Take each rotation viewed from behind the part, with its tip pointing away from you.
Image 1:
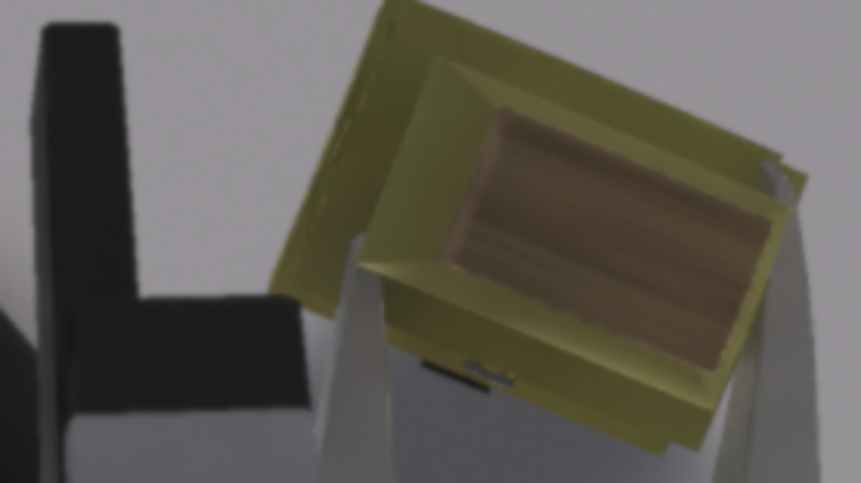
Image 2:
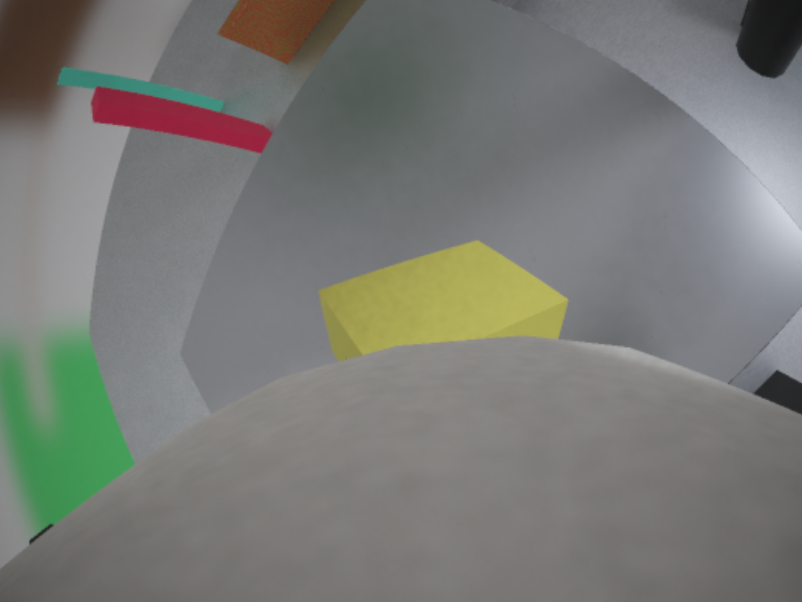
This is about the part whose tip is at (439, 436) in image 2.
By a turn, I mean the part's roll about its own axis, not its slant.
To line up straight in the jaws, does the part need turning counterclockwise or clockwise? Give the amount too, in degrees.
31 degrees clockwise
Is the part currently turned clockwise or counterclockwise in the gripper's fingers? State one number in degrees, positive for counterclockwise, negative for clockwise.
+31
